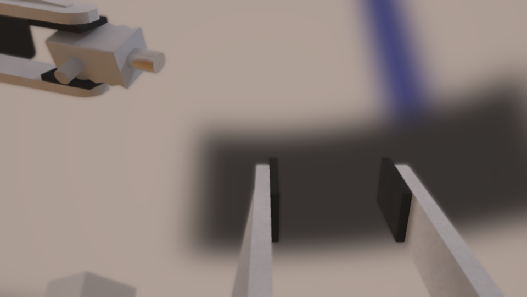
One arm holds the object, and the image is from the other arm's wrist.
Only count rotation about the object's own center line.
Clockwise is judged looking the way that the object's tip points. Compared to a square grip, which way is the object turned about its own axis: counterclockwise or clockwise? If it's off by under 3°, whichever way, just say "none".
Clockwise
